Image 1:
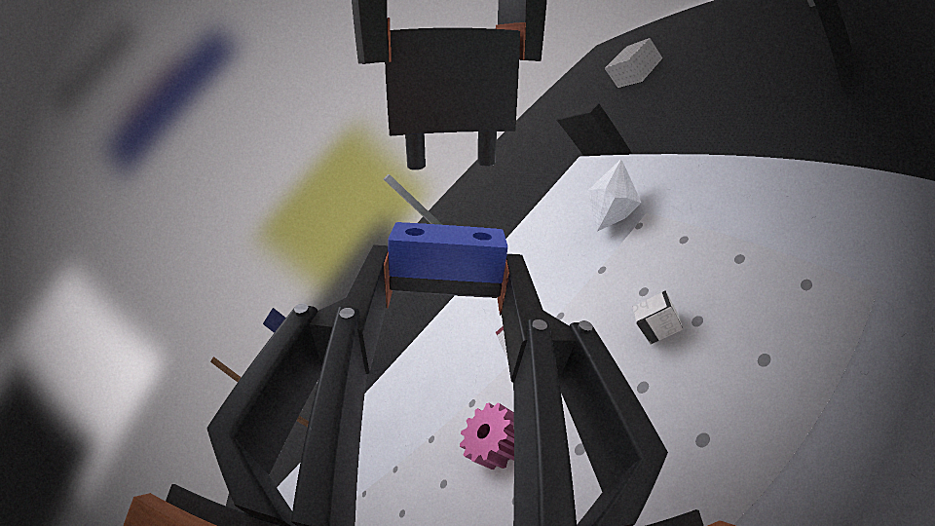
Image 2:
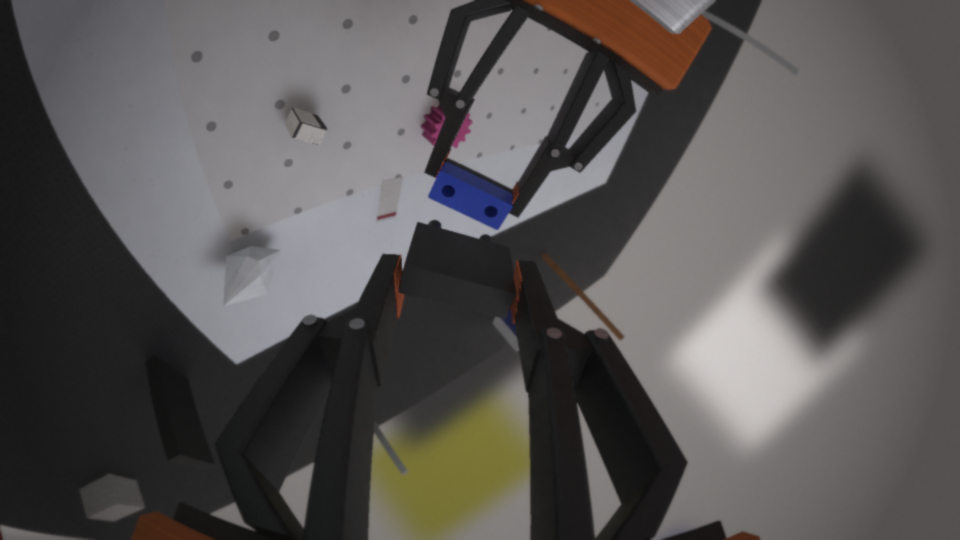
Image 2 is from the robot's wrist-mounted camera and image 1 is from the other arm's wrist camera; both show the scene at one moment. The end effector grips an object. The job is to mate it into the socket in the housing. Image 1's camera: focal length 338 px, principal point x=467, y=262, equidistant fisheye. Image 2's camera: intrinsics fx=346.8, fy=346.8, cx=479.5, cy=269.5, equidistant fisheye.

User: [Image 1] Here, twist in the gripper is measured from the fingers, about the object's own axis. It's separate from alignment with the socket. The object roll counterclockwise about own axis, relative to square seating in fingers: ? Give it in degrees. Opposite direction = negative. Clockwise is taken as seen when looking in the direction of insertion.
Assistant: -14
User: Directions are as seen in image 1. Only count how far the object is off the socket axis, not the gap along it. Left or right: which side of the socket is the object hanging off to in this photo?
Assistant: left
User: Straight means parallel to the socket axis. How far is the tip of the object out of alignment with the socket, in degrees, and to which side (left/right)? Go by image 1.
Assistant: 5 degrees, right
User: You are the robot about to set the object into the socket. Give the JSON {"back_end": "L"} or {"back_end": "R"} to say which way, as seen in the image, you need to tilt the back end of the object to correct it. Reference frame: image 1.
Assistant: {"back_end": "R"}
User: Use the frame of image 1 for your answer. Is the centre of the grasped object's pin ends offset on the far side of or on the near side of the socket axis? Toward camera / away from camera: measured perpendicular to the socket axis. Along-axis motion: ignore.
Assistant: Far side
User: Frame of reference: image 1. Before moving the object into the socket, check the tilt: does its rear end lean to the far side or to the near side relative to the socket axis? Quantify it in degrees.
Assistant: 8 degrees to the near side
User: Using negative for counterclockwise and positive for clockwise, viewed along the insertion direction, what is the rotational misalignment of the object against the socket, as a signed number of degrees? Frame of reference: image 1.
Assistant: -8°
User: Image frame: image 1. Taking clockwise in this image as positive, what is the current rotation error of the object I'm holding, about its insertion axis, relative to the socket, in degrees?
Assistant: -8°
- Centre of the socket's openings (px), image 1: x=448, y=233
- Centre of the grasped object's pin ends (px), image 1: x=451, y=165
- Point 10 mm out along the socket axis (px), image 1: x=450, y=210
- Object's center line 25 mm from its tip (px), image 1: x=451, y=100
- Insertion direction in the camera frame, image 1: [-0.09, 0.88, 0.47]
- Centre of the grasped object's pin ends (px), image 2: x=460, y=232
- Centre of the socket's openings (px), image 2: x=469, y=201
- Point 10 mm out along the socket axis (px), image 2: x=467, y=209
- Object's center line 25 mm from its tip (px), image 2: x=459, y=257
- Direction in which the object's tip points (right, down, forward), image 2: [-0.03, -0.54, 0.84]
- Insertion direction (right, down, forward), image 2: [0.10, -0.61, 0.79]
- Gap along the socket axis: 26.6 mm
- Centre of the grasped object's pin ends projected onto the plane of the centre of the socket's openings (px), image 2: x=467, y=208
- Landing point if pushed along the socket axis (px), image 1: x=447, y=229
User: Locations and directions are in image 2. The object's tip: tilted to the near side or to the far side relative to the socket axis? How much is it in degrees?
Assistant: 7 degrees to the far side
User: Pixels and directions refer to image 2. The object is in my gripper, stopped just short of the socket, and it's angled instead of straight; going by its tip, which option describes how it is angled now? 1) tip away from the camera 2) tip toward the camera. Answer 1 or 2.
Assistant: 1
